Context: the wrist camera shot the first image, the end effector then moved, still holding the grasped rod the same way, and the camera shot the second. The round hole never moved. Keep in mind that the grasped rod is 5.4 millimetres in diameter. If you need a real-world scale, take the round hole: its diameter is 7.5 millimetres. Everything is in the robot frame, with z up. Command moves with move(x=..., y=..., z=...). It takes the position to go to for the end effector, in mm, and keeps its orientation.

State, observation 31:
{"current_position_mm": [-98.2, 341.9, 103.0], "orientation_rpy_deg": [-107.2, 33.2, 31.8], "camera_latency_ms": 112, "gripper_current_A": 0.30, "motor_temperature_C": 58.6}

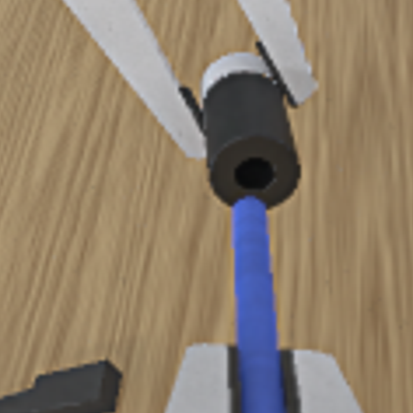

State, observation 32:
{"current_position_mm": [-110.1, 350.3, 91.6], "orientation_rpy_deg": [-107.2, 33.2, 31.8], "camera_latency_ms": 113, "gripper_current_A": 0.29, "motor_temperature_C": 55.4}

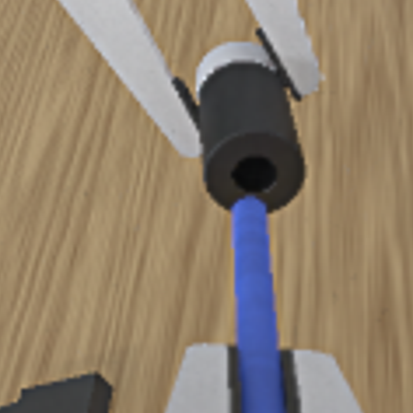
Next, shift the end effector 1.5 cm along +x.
move(x=-95.1, y=350.3, z=91.6)
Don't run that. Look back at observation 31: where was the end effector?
[-98.2, 341.9, 103.0]
